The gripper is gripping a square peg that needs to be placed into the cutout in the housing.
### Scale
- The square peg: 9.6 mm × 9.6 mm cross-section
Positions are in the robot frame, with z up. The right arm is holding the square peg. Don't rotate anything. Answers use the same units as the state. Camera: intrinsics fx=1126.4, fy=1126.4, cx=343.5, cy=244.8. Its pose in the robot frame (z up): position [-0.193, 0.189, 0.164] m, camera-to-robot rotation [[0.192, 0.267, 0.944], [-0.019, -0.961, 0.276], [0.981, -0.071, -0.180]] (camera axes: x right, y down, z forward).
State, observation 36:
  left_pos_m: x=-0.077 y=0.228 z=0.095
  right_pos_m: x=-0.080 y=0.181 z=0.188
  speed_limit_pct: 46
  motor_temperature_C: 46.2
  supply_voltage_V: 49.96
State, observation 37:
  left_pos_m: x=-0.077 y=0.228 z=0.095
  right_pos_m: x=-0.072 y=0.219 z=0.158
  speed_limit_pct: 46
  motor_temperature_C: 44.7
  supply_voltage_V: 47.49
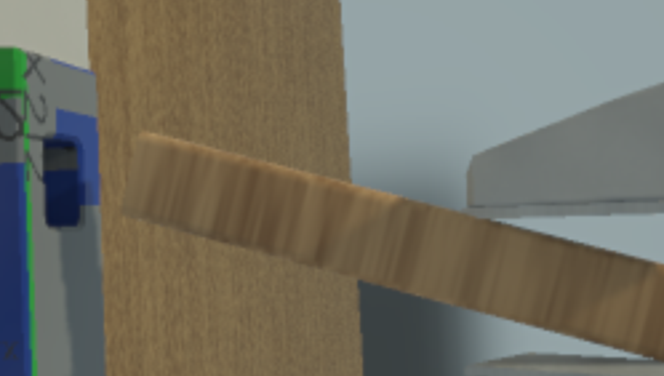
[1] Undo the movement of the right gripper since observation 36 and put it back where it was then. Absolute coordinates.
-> x=-0.080 y=0.181 z=0.188

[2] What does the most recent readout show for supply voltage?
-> 47.49 V

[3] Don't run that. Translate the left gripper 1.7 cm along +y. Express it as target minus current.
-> x=0.000 y=0.017 z=0.000
